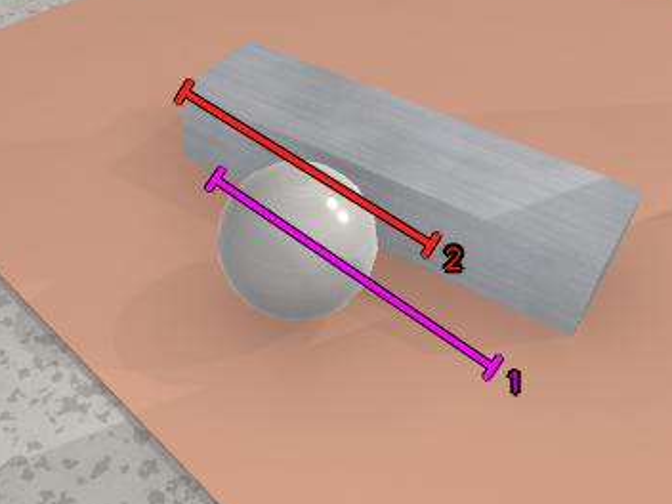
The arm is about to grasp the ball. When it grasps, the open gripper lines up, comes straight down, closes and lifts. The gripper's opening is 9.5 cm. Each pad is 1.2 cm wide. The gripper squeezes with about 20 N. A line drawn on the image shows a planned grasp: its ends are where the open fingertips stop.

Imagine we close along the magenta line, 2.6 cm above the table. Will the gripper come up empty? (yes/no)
no
